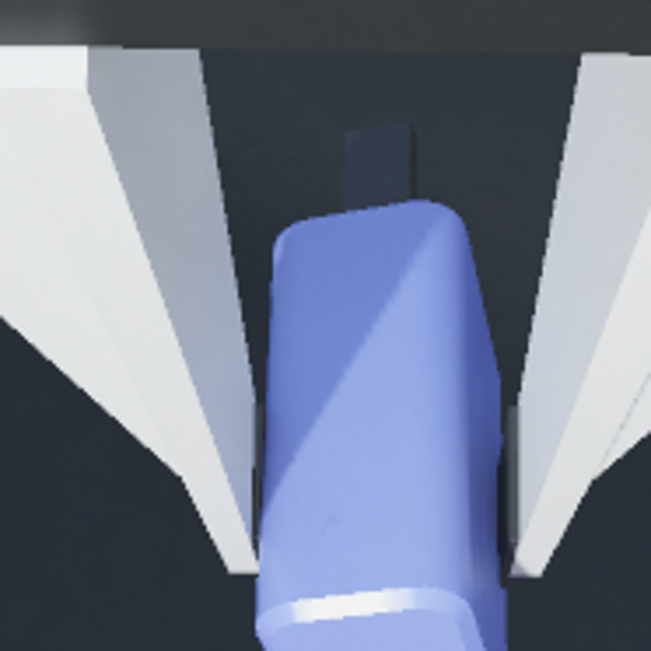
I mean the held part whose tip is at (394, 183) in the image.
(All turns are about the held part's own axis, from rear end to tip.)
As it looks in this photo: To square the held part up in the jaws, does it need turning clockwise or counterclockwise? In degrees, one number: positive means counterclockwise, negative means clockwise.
-13
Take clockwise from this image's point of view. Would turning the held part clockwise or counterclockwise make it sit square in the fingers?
Clockwise
